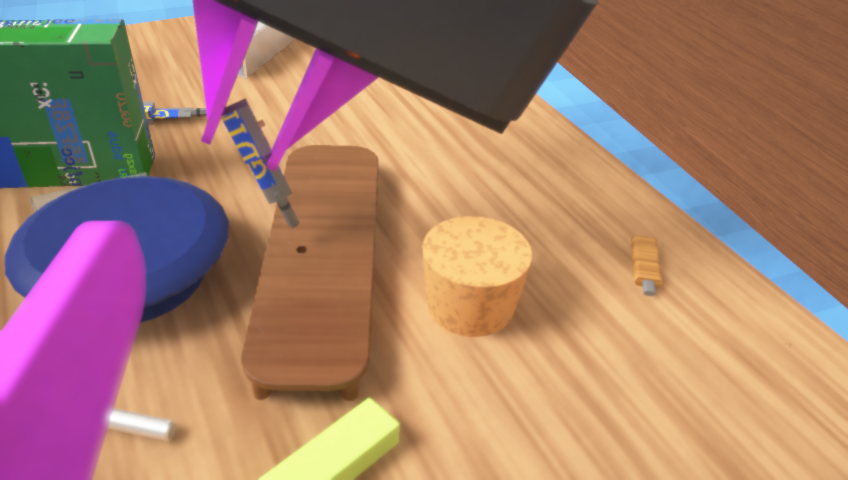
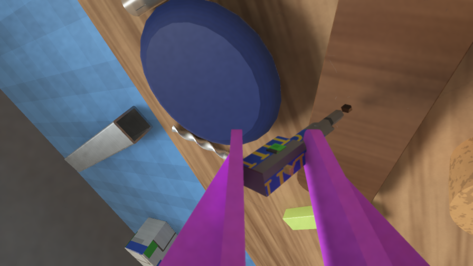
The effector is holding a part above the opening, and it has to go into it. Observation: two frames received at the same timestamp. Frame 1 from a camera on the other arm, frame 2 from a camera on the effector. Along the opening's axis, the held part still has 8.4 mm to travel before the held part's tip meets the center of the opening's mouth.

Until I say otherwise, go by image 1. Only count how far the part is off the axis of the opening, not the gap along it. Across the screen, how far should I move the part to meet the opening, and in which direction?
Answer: 2 mm to the right
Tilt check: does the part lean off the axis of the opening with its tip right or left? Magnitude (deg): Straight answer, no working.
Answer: Right, 20°
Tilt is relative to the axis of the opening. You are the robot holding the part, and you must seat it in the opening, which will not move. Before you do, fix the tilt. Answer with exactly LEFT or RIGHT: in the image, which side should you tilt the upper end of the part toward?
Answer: RIGHT
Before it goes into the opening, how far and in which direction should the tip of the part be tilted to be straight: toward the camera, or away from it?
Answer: 9° away from the camera
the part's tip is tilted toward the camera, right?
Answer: yes
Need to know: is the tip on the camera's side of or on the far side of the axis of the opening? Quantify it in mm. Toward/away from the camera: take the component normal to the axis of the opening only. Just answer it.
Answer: Far side, 3 mm
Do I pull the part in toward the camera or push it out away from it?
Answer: Pull it in toward the camera, 3 mm.
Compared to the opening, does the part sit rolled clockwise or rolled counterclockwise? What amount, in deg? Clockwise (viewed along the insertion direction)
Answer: Unclear from this view: probably between 8° counterclockwise and 36° counterclockwise. I'd look again from closer, or from another side.
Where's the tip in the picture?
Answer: (294, 225)
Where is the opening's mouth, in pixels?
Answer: (301, 249)
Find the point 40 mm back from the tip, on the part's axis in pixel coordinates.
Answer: (240, 121)
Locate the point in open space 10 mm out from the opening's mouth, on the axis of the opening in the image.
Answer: (299, 226)
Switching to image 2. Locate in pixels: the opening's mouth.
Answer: (346, 108)
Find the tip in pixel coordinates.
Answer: (339, 114)
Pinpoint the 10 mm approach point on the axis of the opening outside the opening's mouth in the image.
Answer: (342, 124)
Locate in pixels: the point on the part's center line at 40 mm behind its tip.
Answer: (263, 170)
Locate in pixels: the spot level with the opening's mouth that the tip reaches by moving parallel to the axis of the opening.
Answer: (342, 101)
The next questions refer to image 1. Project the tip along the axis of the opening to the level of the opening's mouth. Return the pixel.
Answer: (296, 244)
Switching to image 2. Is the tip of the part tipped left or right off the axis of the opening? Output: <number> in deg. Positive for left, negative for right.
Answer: -20
